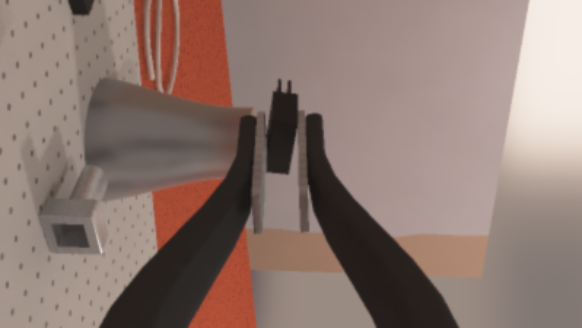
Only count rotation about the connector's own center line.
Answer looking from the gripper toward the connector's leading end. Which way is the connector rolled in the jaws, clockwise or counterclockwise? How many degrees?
clockwise, 10°
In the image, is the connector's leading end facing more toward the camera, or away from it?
away
